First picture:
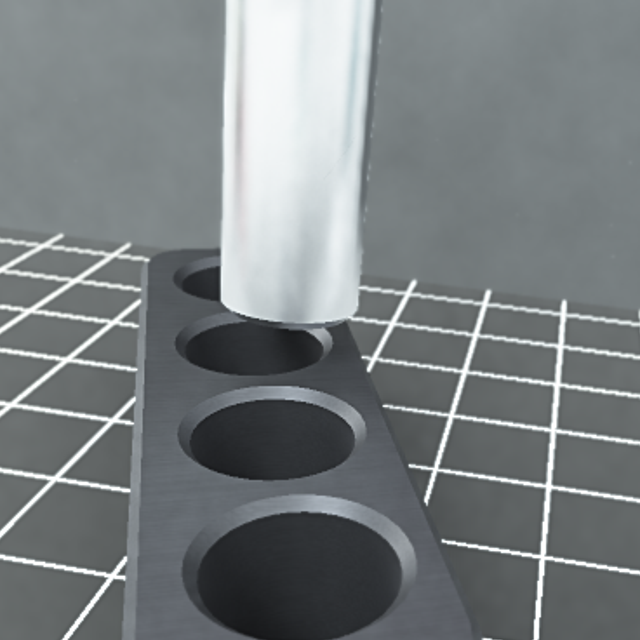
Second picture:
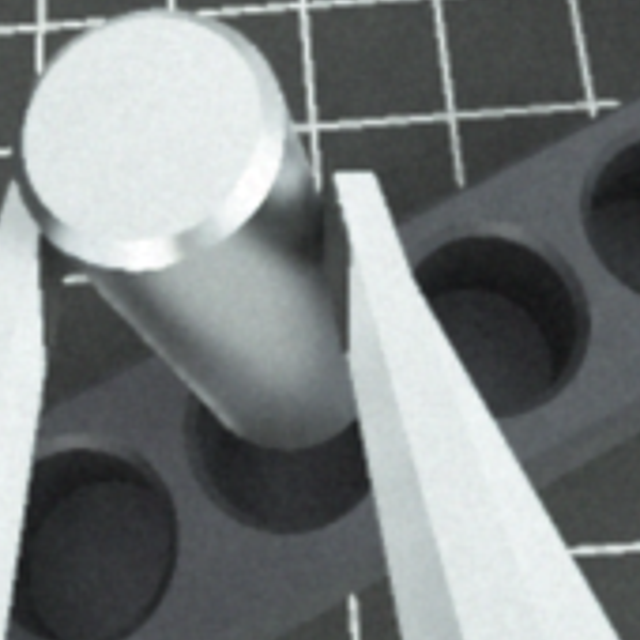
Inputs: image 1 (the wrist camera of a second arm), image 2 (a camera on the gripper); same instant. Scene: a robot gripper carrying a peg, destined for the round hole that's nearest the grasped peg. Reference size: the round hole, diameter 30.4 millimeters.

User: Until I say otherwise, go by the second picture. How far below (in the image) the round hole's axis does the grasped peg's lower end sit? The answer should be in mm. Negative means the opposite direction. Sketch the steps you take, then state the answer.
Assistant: Bottom at [290, 361], round hole at [286, 426]
Gap along the axis ≈ 9.1 mm
Pushed straight in, it lands at [293, 374]
Its miss has a component of 52.1 px toward the top of the picture
Scale that way ≈ 6.02 px/mm
Offset = 52.1 / 6.02 = 8.7 mm
Answer: -8.7
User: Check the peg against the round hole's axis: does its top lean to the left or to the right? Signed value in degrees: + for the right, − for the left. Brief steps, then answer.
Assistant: Bottom at [290, 361]
50 mm back along its center line: [230, 267]
If it were straight, that would be at [273, 270]
The difference has a component of 43.1 px to the left
At about 7.62 px/mm, that's 43.1 / 7.62 = 5.7 mm
Its top leans asin(5.7 / 50) = 7° that way, so its bottom points to the right
Answer: -7
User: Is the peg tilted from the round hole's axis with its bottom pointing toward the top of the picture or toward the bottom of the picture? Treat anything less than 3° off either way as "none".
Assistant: none
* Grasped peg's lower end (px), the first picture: [289, 310]
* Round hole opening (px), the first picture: [255, 340]
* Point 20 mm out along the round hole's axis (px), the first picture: [252, 254]
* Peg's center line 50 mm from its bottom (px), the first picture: [302, 61]
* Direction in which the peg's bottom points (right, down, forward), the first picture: [-0.11, 0.91, 0.39]
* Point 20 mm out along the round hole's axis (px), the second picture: [280, 400]
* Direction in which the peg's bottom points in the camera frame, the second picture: [0.18, 0.44, 0.88]
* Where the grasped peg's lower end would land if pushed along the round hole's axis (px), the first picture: [289, 349]
